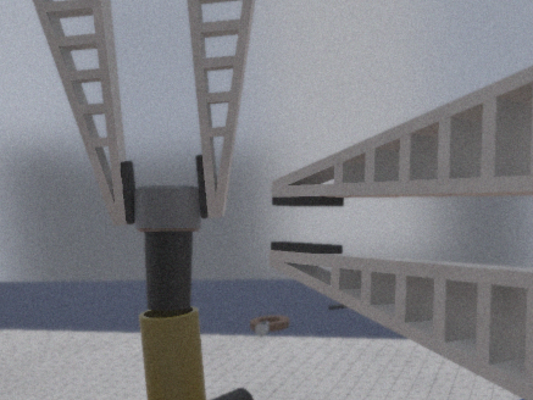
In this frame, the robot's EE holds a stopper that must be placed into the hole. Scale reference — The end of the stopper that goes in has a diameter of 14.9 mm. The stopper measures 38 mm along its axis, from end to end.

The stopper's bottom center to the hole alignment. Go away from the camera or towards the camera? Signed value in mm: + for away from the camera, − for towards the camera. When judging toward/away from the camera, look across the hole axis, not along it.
-0.2
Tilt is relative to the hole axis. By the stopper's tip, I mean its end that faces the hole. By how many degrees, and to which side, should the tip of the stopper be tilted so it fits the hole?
5.1° to the right
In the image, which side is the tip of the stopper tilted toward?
Left
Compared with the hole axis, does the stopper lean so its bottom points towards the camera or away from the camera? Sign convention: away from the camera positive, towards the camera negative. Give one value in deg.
-6.2
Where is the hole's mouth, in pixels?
(168, 311)
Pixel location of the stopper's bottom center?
(169, 308)
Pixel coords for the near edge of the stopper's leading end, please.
(169, 310)
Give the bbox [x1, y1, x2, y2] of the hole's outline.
[143, 306, 193, 317]
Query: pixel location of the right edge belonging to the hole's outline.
(193, 309)
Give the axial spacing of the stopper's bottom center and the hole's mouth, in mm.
1.1 mm
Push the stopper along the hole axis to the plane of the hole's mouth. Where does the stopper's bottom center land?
(169, 311)
